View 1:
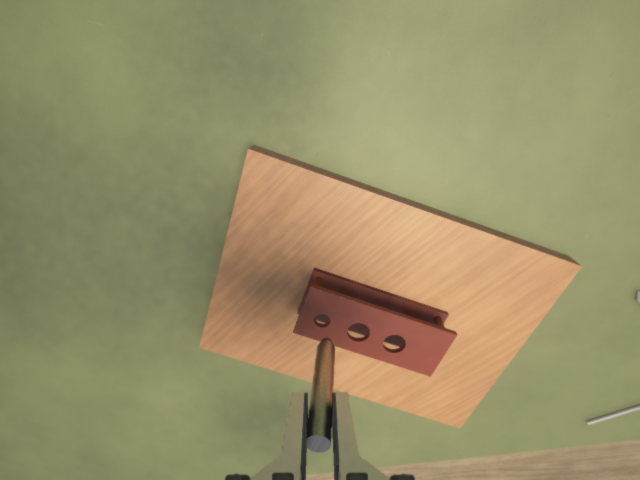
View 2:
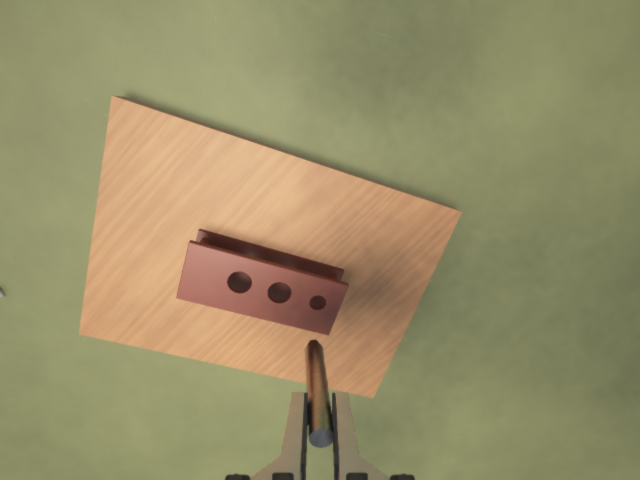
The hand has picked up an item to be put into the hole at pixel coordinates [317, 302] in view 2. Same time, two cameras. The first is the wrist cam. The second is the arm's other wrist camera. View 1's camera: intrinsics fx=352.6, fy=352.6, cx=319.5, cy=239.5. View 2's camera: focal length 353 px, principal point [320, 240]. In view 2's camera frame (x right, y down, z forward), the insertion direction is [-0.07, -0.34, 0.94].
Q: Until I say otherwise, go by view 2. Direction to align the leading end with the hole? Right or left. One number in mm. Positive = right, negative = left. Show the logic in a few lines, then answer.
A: Leading end at [313, 343], hole at [317, 302]
Gap along the axis ≈ 28.3 mm
Pushed straight in, it lands at [310, 314]
Its miss has a component of 8.2 px left
Scale that way ≈ 1.67 px/mm
Offset = 8.2 / 1.67 = 4.9 mm
Answer: +4.9

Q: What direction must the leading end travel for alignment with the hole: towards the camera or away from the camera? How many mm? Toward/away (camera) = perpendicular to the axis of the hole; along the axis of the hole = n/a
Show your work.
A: View 2: leading end at [313, 343], hole at [317, 302]
View 1: leading end at [326, 341], hole at [322, 320]
Let g be the gap along the axis, d the offset away from view 2's camera, and s the offset to the right in view 2
s ≈ -4.9 mm
In view 2 it looks 20.7 mm out along the axis: 0.5 g + 0.86 d + 0.02 s = 20.7
In view 1 it looks 10.5 mm out along the axis: 0.6 g - 0.78 d + 0.14 s = 10.5
Solving: g = 28.5 mm, d = 7.6 mm
Answer: 7.6 mm towards
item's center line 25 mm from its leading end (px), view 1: [323, 378]
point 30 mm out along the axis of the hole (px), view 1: [318, 355]
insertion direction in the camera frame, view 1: [0.07, -0.41, 0.91]
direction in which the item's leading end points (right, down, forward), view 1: [0.07, -0.41, 0.91]
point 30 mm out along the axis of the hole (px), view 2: [321, 332]
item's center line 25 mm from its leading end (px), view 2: [316, 376]
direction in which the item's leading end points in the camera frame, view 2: [-0.07, -0.34, 0.94]
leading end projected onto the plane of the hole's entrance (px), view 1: [329, 310]

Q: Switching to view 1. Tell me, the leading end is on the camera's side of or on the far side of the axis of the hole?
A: camera's side

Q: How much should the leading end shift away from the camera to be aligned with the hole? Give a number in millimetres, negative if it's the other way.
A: +8.2

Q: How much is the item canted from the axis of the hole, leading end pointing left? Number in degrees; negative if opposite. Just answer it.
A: 0

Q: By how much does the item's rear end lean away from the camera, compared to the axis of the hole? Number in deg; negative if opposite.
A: 0

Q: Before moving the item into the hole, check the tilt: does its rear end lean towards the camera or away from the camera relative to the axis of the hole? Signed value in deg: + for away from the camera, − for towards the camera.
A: 0
